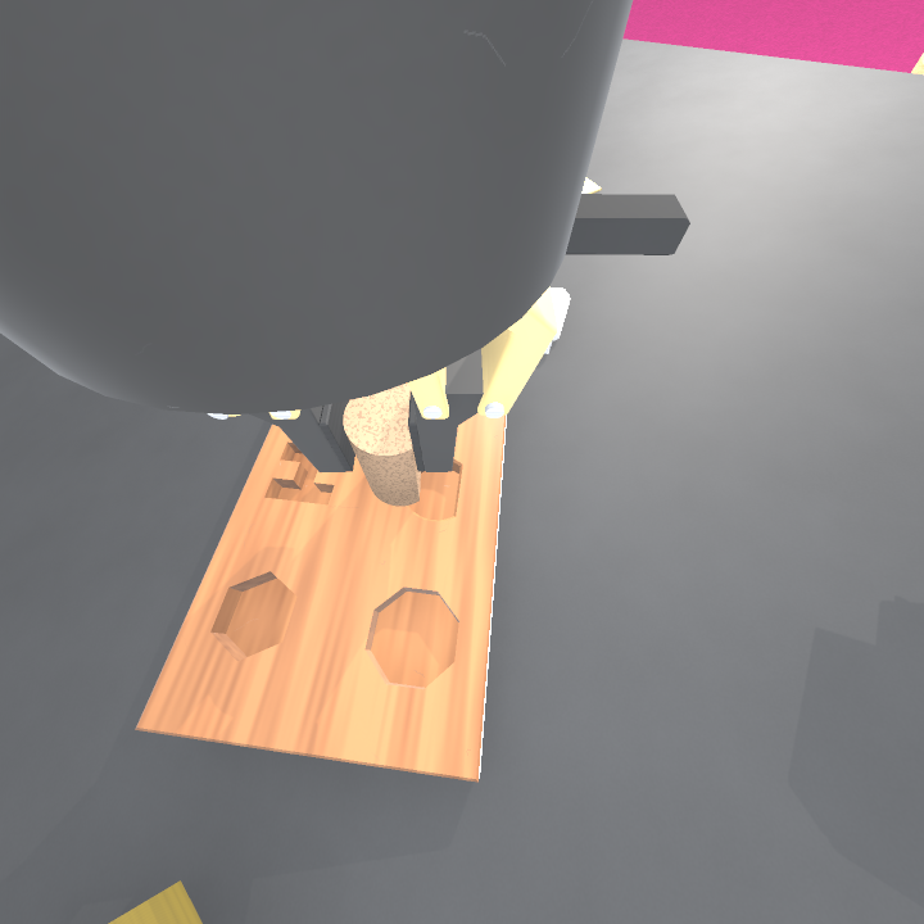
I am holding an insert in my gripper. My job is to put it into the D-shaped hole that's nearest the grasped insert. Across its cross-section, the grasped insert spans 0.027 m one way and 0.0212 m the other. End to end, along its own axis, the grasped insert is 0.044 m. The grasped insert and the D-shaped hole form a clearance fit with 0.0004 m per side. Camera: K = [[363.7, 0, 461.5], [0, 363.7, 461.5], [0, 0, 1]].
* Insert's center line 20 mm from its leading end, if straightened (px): [394, 450]
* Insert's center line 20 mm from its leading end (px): [396, 452]
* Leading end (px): [401, 475]
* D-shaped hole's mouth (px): [437, 487]
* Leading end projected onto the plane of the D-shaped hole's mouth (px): [402, 477]
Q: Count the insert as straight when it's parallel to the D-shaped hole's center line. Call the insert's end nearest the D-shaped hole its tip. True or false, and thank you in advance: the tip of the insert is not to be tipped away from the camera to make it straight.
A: True
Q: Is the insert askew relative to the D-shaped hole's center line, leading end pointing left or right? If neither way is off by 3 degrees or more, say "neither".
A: neither
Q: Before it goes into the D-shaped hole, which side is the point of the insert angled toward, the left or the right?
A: It's angled toward the left.
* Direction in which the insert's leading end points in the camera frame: [-0.05, 0.44, 0.90]
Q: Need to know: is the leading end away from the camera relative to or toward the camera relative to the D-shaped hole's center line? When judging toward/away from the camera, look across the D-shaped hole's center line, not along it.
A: Away
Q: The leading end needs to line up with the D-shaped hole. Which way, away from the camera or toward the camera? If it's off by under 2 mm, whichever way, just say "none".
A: Toward
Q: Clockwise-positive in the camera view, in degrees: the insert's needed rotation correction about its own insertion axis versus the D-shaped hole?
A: 8°
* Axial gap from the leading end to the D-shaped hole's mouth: 1.8 mm
